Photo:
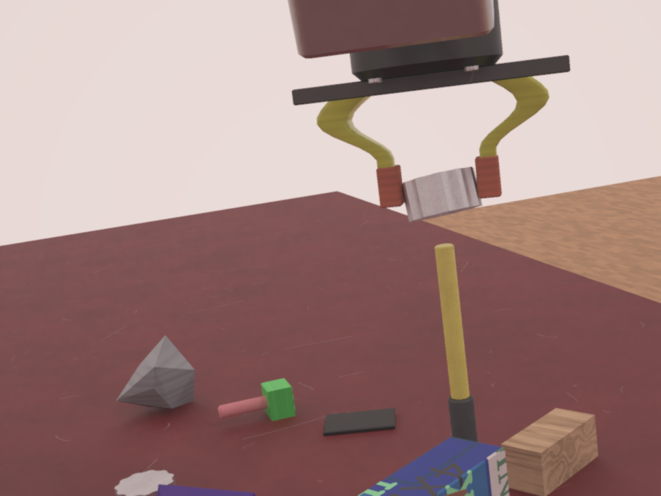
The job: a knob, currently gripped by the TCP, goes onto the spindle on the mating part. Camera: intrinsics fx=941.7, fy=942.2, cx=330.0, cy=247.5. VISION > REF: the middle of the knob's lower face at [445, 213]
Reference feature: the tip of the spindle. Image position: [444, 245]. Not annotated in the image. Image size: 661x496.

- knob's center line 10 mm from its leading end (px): [439, 187]
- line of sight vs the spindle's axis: 79°
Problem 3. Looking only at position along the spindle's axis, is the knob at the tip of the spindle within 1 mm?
no
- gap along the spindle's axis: 12.0 mm
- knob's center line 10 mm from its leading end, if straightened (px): [442, 187]
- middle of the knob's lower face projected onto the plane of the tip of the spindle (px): [449, 244]
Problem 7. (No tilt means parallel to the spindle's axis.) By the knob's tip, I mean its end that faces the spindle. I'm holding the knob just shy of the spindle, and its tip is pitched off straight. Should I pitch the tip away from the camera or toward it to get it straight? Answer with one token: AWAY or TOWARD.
AWAY
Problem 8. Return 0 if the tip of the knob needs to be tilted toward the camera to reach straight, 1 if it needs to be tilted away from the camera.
1
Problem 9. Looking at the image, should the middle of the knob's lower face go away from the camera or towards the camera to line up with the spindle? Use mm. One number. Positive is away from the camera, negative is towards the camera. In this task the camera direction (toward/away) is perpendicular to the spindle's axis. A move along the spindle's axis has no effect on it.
-0.7
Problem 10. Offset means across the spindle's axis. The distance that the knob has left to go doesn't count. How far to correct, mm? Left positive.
1.9 mm
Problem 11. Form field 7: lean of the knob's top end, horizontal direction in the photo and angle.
Left, 7°
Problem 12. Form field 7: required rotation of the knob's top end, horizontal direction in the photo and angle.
Right, 7°
